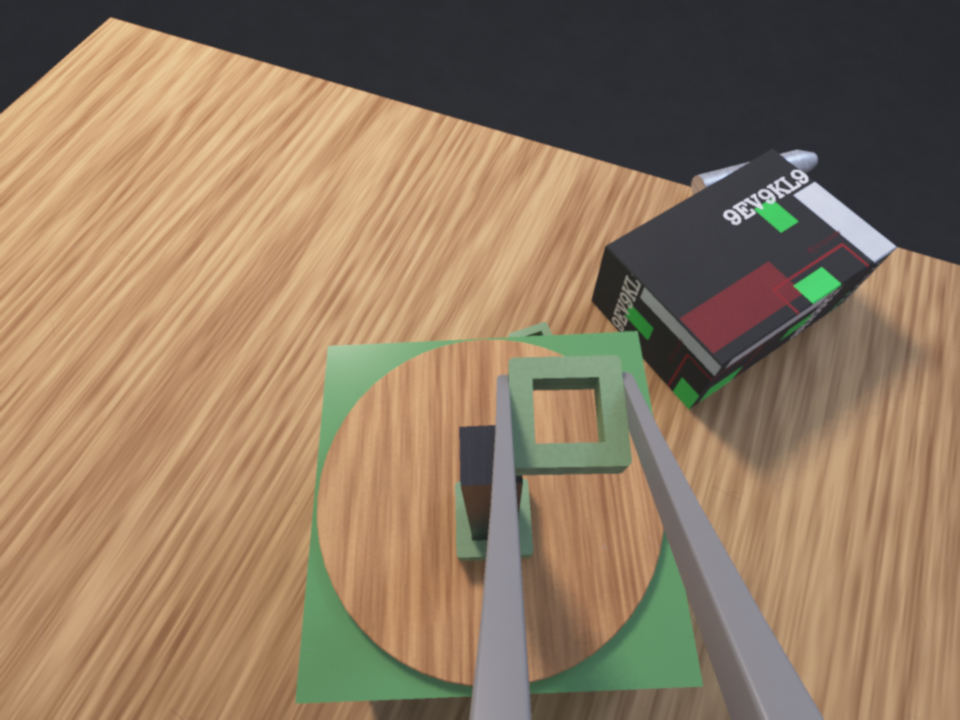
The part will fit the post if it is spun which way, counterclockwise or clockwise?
counterclockwise
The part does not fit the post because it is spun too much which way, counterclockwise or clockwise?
clockwise
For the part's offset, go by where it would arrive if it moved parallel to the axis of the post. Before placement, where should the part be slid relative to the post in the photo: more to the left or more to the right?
It should be slid more to the left.
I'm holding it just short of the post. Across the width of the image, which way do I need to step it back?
To the left.
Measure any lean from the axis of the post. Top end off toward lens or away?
toward
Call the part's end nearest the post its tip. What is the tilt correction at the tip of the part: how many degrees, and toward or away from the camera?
4° toward the camera
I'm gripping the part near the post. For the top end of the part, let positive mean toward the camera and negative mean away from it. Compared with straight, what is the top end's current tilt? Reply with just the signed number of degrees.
4
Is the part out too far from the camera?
Yes
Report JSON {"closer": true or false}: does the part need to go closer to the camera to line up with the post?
{"closer": true}
